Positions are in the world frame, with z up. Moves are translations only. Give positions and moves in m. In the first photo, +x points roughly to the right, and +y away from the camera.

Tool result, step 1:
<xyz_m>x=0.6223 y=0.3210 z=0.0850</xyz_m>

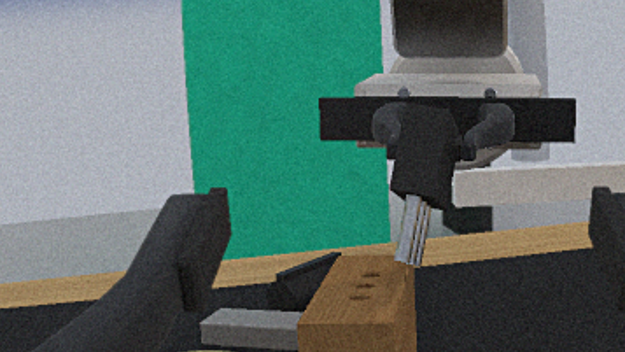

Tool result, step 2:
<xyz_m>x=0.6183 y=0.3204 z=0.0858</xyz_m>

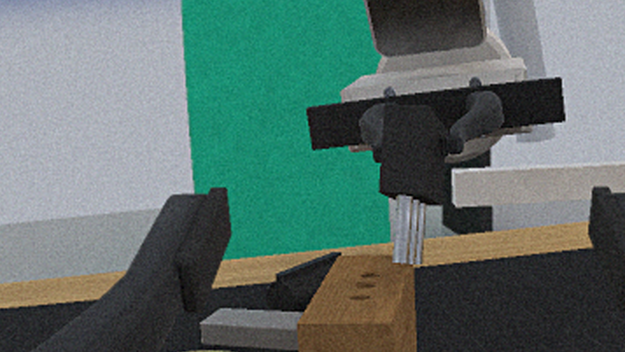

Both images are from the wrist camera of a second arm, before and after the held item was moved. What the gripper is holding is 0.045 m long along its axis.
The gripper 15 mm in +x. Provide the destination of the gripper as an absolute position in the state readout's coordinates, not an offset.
x=0.6333 y=0.3204 z=0.0858
